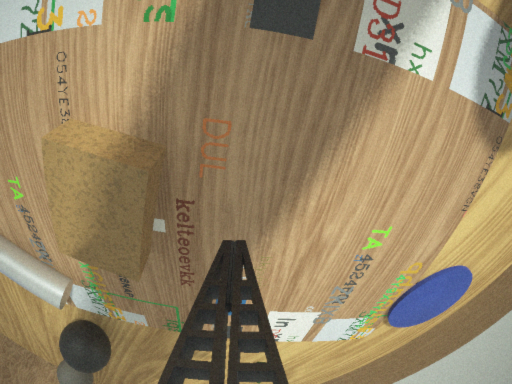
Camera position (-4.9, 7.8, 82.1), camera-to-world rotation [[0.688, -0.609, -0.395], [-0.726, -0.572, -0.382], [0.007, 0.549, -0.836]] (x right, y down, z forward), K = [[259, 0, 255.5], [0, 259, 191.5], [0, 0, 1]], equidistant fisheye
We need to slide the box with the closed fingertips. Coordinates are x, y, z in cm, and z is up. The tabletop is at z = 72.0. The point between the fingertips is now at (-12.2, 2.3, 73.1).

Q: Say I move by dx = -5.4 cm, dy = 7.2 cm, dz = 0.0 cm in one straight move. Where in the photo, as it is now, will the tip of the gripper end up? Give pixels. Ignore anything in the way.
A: (74, 223)

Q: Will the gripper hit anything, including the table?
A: Yes.

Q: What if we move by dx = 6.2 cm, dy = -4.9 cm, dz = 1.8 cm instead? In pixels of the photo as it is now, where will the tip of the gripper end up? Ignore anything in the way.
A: (402, 249)

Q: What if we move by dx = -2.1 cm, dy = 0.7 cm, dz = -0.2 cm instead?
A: (198, 255)

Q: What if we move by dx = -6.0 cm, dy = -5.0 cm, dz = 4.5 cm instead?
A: (231, 380)
